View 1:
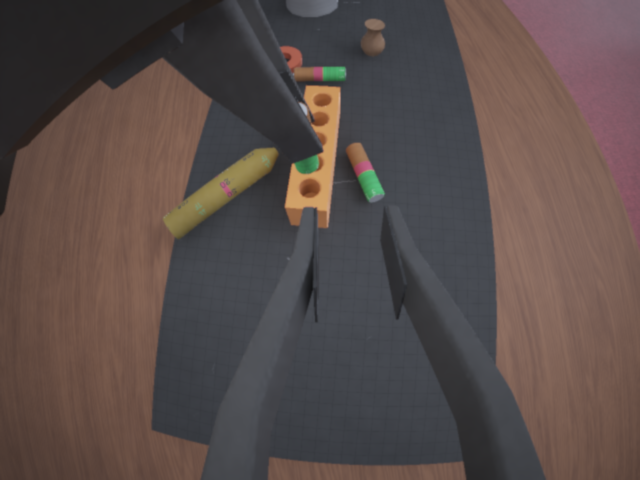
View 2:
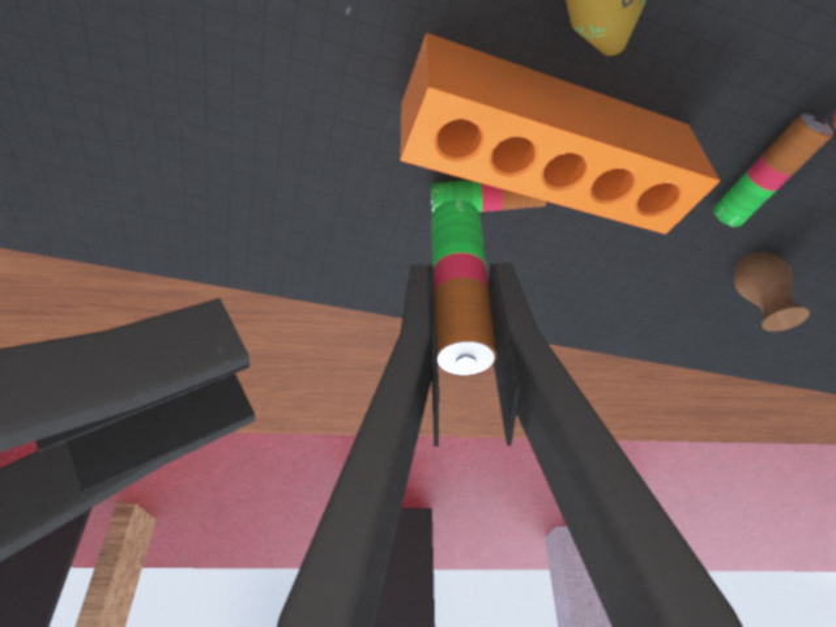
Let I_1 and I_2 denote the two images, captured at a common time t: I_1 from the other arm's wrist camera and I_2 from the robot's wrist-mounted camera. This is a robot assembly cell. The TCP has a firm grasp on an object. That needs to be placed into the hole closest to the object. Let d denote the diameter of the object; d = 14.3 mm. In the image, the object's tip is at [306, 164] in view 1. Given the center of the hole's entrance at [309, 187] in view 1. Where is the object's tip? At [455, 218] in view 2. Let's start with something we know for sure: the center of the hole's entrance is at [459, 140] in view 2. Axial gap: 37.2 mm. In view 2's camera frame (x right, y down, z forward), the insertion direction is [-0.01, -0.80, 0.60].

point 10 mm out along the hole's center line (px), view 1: [308, 180]
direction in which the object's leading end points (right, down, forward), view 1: [0.09, 0.29, 0.95]
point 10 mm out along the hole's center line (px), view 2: [461, 159]
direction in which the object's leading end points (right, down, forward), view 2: [0.00, -0.76, 0.65]
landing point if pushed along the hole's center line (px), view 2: [449, 142]
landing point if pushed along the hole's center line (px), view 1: [310, 191]
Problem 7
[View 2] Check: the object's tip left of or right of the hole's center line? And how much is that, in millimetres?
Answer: left, 3.3 mm
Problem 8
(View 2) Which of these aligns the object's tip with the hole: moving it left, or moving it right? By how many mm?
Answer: right, 3.3 mm
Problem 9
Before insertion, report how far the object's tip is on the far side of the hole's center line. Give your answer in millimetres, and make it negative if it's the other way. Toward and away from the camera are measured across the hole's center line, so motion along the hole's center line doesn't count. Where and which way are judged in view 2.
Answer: 0.0
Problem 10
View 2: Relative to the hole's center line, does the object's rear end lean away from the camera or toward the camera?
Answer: toward
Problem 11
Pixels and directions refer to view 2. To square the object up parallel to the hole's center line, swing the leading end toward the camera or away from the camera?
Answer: toward
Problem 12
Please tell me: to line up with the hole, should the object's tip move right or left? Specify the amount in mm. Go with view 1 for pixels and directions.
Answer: left, 0.7 mm
